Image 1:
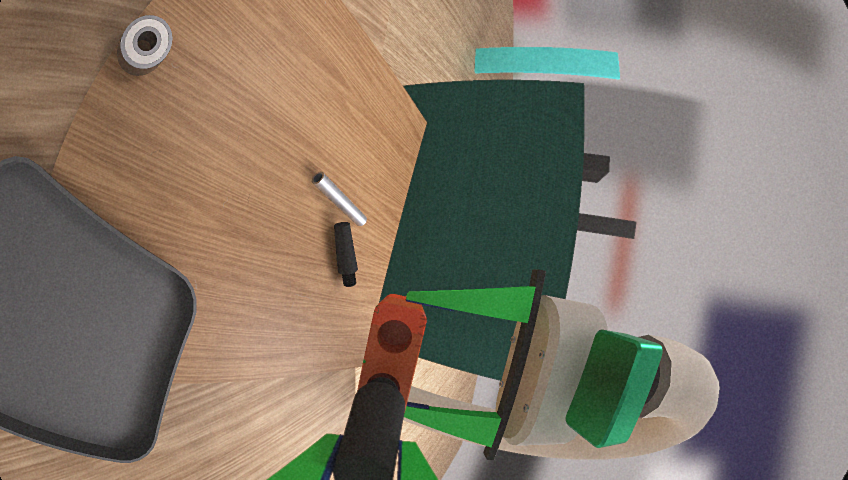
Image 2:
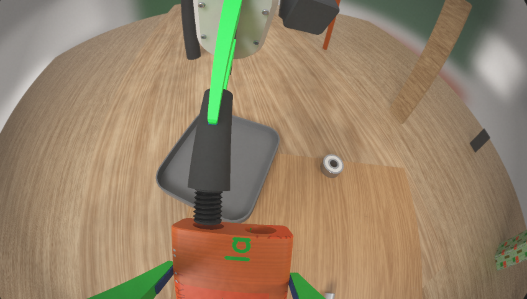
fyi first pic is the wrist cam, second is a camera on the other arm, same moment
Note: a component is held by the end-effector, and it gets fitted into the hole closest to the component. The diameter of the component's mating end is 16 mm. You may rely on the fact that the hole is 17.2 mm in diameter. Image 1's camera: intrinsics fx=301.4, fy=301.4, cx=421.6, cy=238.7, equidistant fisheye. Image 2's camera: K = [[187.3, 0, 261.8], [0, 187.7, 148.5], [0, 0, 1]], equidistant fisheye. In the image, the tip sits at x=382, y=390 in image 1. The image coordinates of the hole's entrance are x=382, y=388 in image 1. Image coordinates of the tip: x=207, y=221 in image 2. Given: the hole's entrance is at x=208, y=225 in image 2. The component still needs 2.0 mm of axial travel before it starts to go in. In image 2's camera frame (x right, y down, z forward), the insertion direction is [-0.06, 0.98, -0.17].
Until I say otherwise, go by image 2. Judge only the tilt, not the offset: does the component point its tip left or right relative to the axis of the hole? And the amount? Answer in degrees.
0 degrees
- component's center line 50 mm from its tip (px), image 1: x=371, y=441
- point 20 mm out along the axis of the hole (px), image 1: x=379, y=404
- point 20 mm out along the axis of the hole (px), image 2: x=209, y=189
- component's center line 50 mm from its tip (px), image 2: x=213, y=130
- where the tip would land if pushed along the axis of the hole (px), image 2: x=207, y=225
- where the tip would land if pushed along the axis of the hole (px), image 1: x=382, y=389
